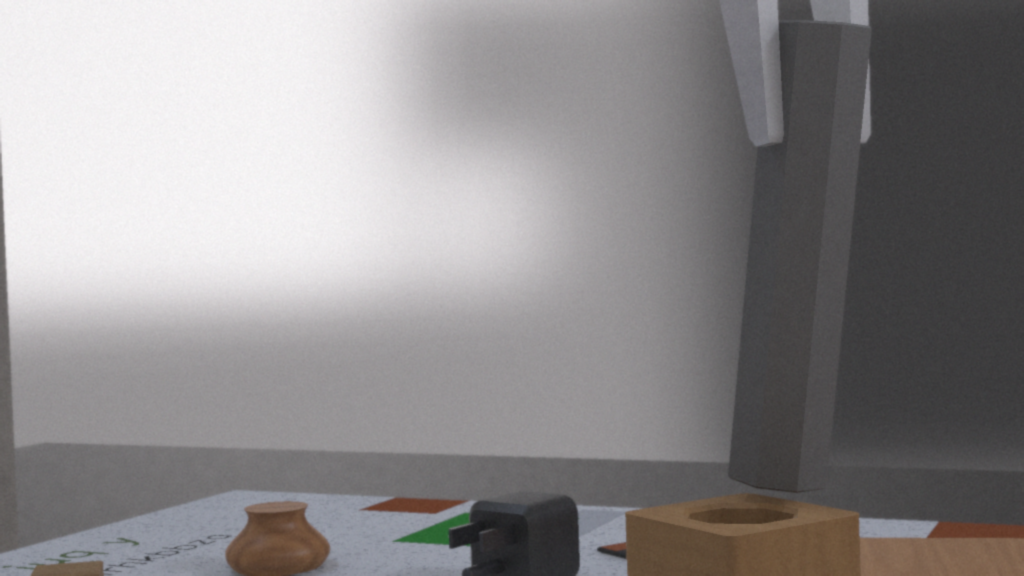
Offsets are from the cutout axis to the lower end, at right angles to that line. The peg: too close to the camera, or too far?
Too far
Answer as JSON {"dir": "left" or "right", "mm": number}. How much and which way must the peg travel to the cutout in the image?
{"dir": "left", "mm": 7.9}
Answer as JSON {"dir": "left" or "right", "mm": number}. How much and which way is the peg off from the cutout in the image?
{"dir": "right", "mm": 7.9}
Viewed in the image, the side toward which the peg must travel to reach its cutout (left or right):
Left
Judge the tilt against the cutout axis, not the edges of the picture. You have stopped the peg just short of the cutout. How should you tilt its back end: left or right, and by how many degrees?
Left, 7°
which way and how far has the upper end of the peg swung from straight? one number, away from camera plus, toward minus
-5°
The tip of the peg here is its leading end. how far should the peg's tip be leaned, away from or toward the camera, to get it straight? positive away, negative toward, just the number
-5°
